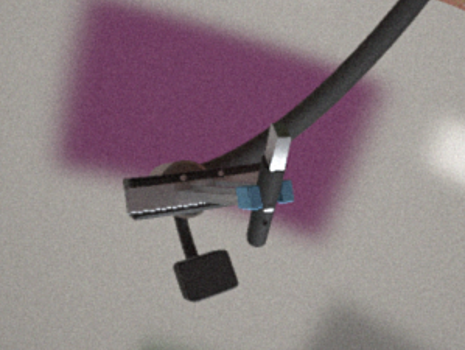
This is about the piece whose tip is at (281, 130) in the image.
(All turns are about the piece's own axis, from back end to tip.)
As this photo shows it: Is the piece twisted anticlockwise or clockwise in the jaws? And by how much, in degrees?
Clockwise, 13°
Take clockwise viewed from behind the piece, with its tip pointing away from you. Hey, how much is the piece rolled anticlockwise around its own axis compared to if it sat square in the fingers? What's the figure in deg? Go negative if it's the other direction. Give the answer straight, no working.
13
